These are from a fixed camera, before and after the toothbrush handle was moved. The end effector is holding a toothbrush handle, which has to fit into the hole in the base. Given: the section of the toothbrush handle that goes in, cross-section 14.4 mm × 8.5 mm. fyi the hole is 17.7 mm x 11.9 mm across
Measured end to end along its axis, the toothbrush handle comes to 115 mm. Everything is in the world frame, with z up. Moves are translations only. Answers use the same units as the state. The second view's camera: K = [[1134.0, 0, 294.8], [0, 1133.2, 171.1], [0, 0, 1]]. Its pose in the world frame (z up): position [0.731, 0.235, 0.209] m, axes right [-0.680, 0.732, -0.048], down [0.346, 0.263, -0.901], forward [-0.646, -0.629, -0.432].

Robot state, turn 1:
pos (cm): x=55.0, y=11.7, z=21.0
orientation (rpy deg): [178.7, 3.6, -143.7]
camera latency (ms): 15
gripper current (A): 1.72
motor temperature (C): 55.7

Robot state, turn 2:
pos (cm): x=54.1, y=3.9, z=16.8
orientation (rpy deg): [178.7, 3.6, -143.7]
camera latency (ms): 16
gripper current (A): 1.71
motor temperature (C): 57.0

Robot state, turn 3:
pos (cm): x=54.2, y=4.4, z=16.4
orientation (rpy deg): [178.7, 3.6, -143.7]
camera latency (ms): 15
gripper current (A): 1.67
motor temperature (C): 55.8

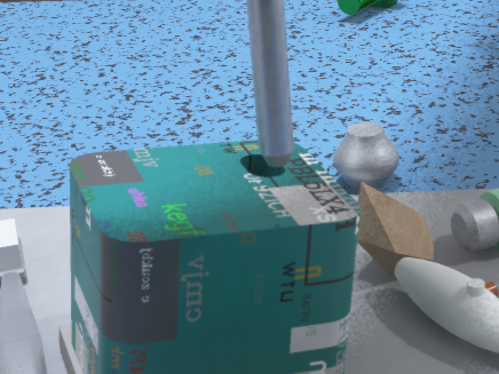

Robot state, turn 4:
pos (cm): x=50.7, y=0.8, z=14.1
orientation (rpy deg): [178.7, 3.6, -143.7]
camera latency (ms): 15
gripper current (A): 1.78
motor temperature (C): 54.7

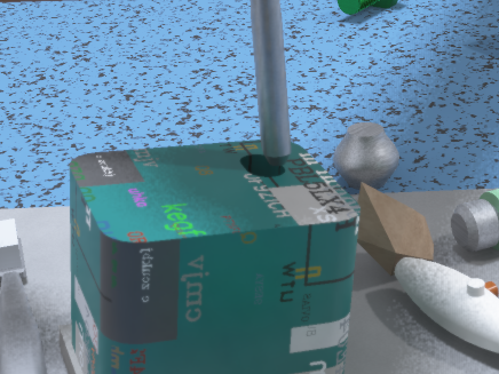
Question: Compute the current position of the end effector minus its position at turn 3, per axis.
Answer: x=-3.5, y=-3.6, z=-2.3
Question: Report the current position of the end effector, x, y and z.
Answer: x=50.7, y=0.8, z=14.1
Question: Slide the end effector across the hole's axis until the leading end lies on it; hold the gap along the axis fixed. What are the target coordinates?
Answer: x=51.1, y=0.6, z=14.2
